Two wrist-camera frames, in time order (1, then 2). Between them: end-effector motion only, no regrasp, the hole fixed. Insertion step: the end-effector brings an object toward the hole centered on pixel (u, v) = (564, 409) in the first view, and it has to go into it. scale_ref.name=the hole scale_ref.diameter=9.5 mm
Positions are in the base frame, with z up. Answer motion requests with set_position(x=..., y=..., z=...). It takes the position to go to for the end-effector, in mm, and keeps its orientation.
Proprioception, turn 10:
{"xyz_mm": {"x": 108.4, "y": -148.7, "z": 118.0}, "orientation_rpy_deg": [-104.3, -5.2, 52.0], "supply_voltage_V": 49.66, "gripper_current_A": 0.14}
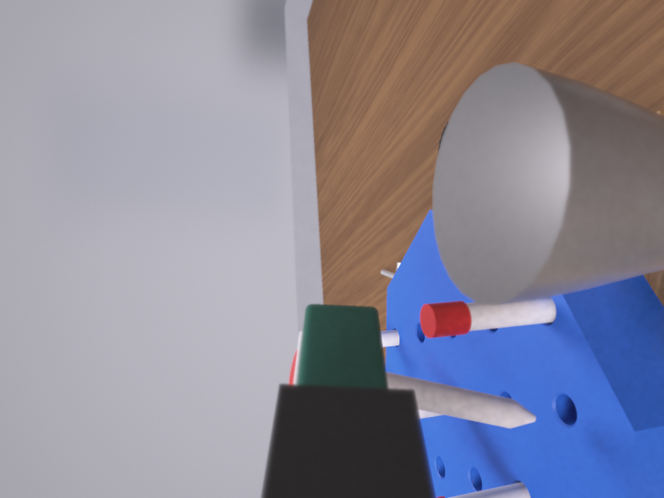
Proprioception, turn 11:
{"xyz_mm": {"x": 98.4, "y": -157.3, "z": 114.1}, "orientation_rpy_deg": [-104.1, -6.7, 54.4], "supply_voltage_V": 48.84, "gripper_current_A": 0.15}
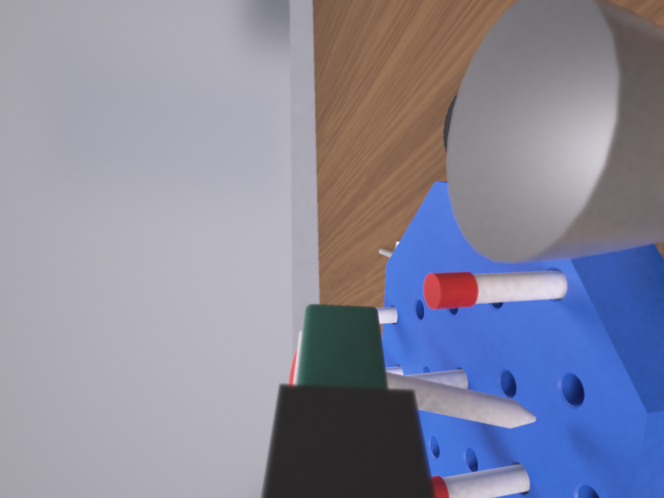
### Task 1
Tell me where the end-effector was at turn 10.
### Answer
{"x": 108.4, "y": -148.7, "z": 118.0}
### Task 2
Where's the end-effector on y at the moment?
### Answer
-157.3
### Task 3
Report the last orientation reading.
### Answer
[-104.1, -6.7, 54.4]
